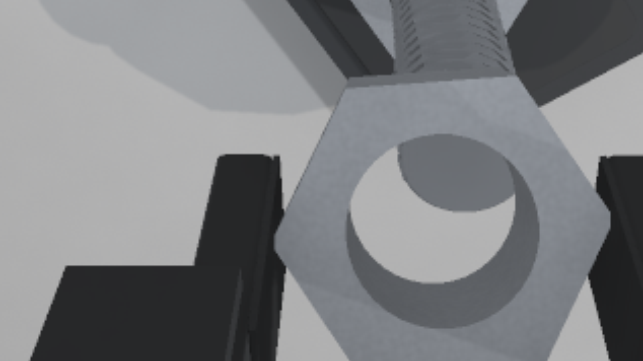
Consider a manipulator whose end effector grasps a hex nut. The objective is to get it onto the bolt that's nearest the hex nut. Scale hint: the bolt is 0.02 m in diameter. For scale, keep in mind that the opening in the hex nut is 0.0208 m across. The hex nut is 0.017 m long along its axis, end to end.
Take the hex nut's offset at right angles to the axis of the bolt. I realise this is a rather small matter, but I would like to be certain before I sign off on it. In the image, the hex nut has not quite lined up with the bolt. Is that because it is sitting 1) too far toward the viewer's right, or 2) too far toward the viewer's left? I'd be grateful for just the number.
2

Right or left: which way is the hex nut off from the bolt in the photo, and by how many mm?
Left, 5.2 mm

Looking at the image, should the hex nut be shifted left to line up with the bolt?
No

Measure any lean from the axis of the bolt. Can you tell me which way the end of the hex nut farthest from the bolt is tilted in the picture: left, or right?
Right

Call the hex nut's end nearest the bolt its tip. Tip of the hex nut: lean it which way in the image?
Right

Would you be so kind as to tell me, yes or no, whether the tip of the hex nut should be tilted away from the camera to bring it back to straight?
No

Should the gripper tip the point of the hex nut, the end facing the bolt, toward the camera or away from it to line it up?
Toward the camera

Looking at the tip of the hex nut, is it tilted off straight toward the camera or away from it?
Away

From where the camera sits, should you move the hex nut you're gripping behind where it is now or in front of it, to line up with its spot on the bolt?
Behind
